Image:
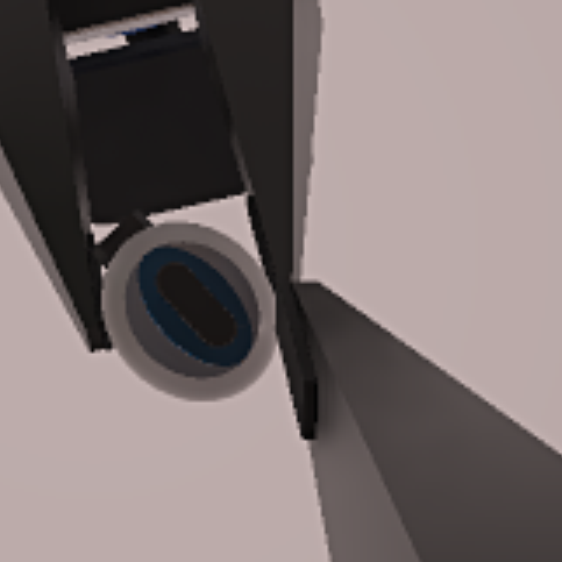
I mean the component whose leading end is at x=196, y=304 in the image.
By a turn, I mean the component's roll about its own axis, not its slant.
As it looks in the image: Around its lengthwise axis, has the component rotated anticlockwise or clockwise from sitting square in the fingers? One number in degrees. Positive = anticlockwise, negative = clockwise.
+30
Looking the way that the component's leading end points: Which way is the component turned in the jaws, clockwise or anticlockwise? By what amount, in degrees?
Clockwise, 30°
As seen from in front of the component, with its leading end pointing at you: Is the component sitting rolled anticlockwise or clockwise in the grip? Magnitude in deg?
Anticlockwise, 30°
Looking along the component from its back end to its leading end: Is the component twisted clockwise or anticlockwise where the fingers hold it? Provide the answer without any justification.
Clockwise
